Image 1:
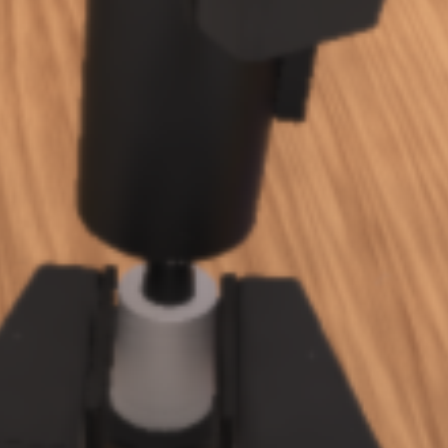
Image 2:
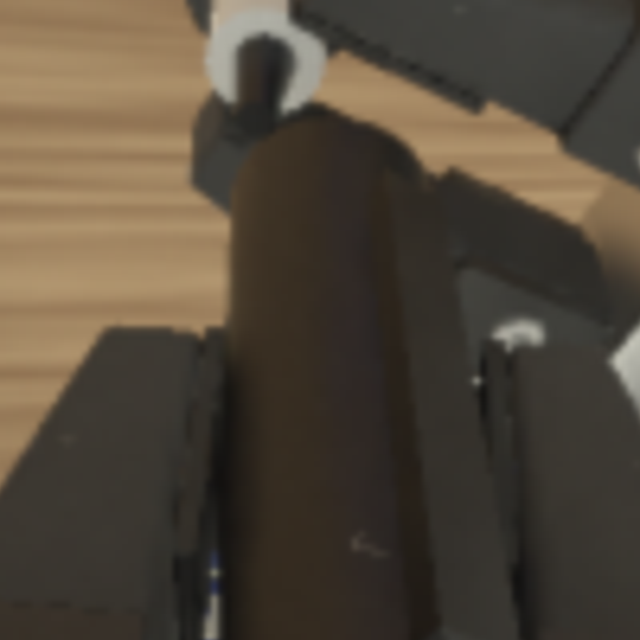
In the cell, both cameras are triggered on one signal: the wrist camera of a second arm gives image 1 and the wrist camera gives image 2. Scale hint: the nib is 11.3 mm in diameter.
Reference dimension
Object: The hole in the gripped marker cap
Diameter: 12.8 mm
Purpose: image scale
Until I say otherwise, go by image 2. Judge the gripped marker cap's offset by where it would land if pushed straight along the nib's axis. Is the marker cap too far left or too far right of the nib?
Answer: right
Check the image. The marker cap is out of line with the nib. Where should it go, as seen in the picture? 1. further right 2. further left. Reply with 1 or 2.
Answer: 2
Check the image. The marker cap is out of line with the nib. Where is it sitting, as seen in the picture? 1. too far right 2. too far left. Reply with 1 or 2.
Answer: 1
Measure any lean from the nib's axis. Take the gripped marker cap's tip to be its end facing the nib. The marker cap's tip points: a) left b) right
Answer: a
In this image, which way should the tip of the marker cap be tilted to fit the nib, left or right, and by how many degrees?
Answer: Right, 4 degrees
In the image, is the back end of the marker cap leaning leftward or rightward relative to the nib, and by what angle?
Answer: Rightward, 4°
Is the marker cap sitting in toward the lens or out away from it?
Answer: out
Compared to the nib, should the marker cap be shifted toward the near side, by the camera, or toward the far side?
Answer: Toward the near side, 4 mm.
